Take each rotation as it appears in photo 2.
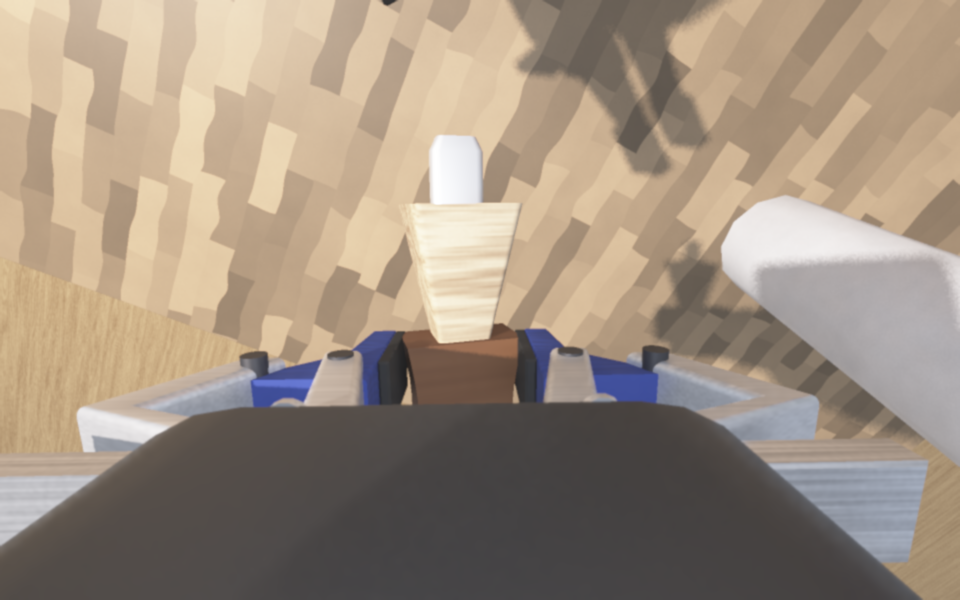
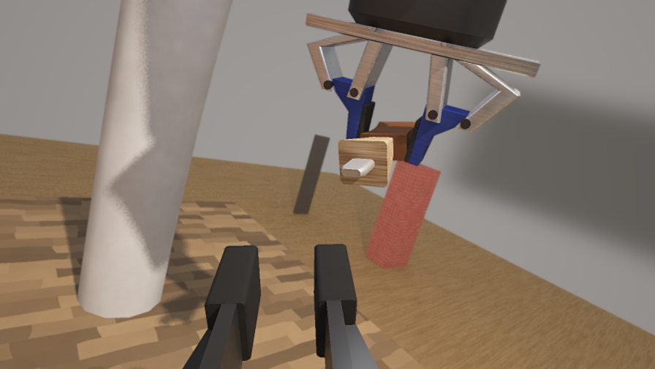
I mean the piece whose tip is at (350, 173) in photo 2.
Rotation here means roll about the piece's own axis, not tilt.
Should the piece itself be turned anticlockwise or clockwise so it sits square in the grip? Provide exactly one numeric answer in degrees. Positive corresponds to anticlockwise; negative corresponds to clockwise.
-16.0
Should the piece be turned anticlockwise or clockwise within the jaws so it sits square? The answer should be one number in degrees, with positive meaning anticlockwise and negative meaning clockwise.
-16.0
